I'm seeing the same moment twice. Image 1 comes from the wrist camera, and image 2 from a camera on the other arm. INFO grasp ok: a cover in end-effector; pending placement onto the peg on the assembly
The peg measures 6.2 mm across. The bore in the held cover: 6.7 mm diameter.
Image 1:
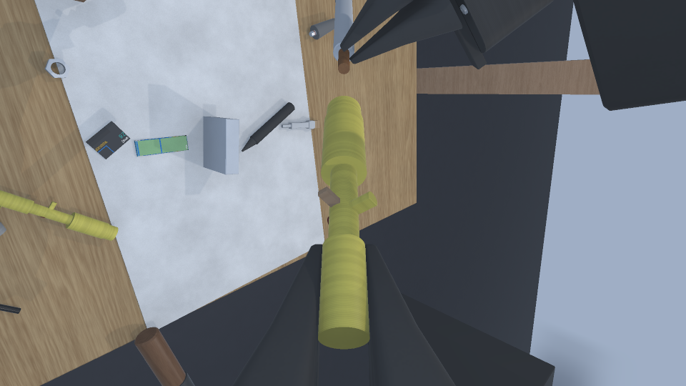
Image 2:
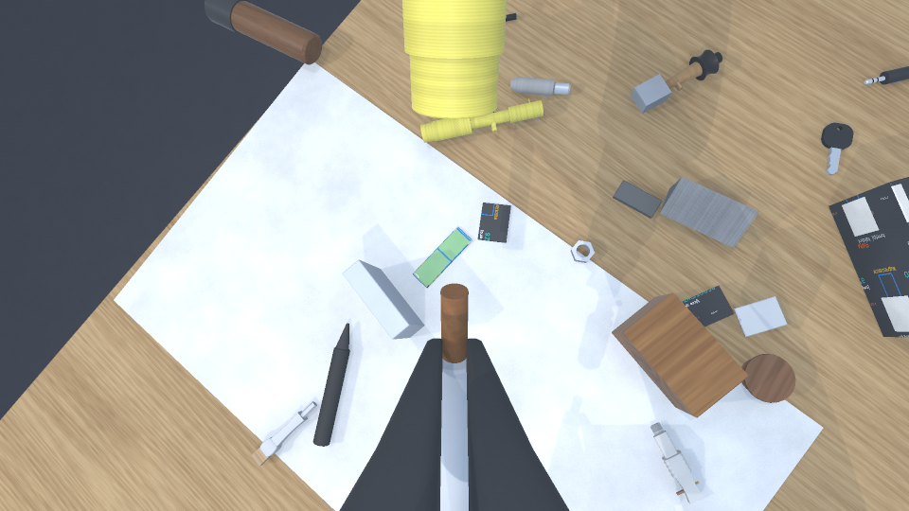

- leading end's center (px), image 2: (454, 107)
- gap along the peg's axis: 40 mm
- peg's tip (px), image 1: (343, 68)

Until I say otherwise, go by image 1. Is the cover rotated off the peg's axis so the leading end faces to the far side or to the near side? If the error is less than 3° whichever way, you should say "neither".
neither
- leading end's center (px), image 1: (343, 110)
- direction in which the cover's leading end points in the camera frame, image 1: [0.00, -0.71, 0.71]
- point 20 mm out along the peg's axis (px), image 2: (454, 209)
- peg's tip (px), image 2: (454, 291)
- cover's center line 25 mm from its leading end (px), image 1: (343, 145)
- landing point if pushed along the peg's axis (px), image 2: (454, 291)
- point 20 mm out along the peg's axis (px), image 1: (343, 87)
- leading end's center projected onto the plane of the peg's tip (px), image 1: (343, 68)
